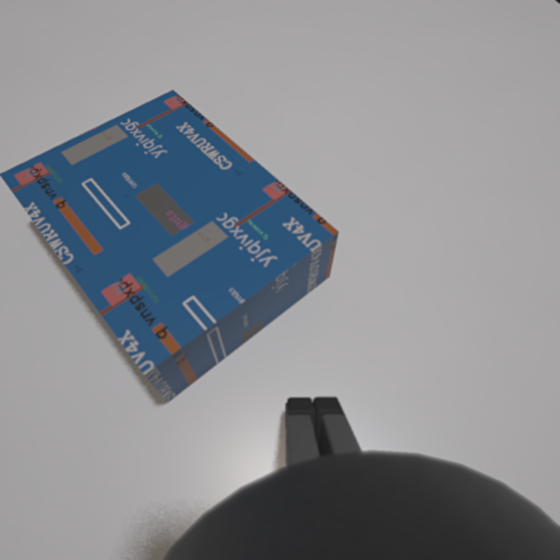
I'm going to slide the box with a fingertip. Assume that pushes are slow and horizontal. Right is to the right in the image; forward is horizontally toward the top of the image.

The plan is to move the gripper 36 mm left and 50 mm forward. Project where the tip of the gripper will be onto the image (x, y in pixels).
(221, 308)

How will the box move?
It slides along with almost no turn.
